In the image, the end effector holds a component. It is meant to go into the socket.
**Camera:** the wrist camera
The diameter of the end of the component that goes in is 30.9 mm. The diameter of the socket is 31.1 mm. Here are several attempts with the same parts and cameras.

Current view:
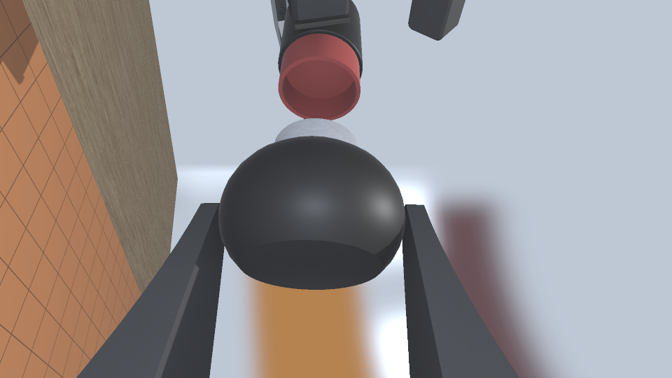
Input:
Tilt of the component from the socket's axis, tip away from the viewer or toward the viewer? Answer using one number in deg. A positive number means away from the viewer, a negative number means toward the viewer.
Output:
0
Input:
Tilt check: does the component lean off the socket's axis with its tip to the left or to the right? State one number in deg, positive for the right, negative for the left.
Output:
0
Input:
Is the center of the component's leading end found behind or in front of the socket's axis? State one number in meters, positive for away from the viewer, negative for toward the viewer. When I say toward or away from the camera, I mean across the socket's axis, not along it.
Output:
0.0000
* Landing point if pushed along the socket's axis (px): (319, 92)

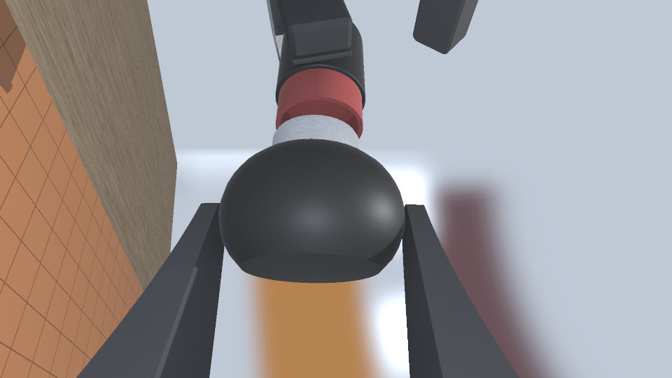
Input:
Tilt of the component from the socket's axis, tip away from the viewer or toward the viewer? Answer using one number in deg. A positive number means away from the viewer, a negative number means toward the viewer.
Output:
-4
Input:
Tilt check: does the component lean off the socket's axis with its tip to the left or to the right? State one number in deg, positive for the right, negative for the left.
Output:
0
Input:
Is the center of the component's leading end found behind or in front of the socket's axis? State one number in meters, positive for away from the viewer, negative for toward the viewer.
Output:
-0.0062
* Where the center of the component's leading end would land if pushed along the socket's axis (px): (317, 118)

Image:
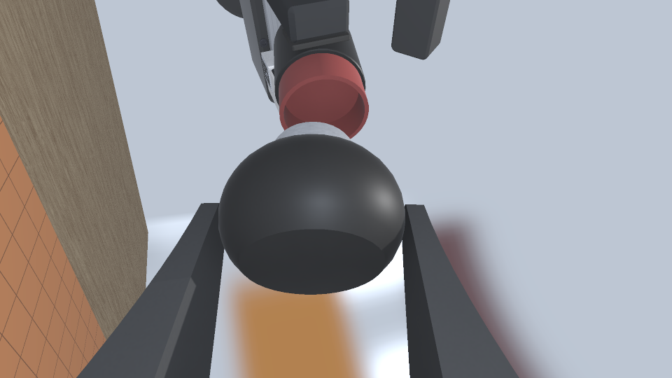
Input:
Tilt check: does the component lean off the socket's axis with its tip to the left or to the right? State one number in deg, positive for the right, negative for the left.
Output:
+5
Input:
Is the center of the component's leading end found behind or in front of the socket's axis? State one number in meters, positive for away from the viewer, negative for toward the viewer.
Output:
+0.0070
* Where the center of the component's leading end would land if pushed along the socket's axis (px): (311, 131)

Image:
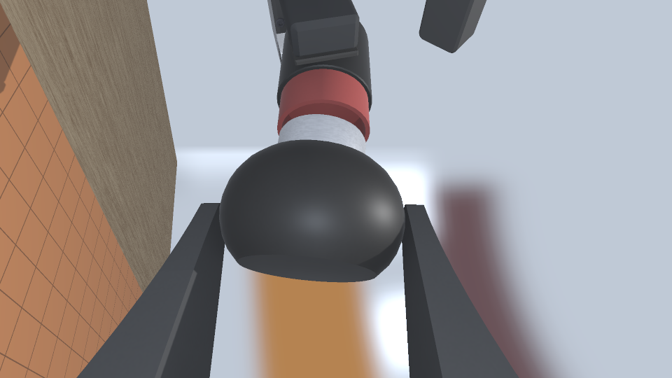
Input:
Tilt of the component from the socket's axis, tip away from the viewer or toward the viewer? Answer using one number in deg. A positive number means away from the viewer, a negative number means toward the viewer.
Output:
-6
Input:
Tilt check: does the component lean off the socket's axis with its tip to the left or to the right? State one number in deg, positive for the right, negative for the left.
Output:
+4
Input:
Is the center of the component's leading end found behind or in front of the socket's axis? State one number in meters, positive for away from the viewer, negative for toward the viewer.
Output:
-0.0024
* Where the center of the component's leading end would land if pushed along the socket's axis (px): (323, 128)
